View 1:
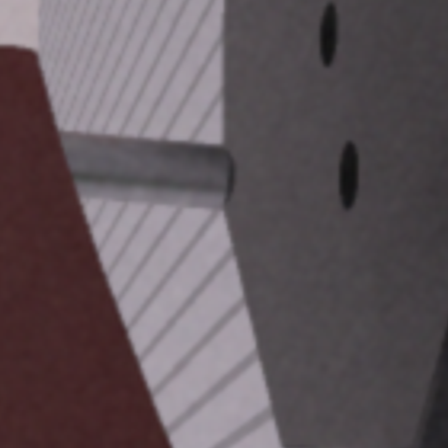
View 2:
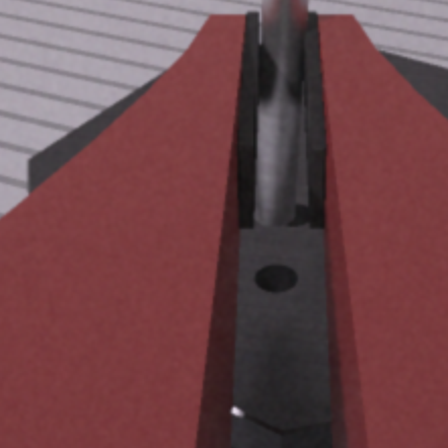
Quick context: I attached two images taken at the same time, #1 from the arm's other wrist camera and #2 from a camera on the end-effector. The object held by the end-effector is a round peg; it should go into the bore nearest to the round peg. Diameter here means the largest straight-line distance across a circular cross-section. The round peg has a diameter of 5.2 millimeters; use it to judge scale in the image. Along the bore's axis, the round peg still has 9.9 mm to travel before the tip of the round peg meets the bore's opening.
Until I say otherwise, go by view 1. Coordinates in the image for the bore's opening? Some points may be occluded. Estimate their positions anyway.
[348, 175]

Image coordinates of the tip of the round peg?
[229, 178]

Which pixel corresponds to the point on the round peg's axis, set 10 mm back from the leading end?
[107, 167]

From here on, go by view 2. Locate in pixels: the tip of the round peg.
[273, 219]

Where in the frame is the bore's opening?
[276, 278]

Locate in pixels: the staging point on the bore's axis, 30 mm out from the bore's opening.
[275, 73]

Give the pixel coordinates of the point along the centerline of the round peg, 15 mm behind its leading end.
[279, 115]

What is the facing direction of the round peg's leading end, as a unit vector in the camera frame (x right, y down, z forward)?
[-0.05, 0.89, 0.46]

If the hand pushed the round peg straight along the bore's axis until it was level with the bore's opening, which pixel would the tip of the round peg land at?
[273, 282]

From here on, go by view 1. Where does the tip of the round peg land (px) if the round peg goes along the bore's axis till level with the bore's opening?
[349, 184]

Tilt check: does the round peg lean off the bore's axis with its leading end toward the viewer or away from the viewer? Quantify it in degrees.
2 deg away

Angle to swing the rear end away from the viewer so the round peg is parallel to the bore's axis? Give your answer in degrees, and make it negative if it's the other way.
2

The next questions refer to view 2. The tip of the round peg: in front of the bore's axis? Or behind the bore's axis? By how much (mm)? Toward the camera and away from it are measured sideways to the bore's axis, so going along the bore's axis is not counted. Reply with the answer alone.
1 mm in front

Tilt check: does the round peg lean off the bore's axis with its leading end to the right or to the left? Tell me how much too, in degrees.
3 deg left

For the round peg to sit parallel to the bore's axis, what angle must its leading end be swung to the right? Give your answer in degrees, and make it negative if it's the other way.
3
